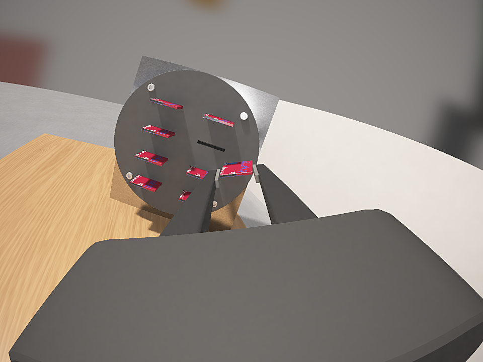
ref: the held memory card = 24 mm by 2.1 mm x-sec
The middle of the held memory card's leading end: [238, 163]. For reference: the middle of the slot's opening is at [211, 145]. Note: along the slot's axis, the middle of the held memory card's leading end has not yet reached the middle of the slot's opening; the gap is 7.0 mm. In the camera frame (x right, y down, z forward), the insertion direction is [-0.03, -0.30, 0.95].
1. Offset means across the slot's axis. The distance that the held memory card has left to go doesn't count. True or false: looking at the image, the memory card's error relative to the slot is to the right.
True

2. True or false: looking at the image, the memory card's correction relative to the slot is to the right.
False

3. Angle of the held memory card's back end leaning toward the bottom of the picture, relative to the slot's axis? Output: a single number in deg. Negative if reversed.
2

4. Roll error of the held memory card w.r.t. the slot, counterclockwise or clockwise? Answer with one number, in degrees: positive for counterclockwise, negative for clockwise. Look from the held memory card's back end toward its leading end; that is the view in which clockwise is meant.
26

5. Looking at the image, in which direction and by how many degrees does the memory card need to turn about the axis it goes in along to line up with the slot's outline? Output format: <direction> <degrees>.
clockwise 26

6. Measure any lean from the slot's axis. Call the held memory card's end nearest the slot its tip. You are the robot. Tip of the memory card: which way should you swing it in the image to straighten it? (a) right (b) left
b

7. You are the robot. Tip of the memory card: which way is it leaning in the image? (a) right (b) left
a

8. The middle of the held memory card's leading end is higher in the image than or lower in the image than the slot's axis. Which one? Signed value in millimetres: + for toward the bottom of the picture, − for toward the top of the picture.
13.8
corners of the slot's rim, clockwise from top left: [198, 139], [225, 148], [224, 152], [197, 143]
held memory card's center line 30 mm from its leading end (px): [236, 173]
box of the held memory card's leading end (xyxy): [224, 160, 252, 165]
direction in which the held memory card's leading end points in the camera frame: [0.04, -0.33, 0.94]
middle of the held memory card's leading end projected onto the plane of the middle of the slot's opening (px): [238, 161]
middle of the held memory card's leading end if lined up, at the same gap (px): [210, 147]
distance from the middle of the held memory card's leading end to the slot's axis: 27.3 mm
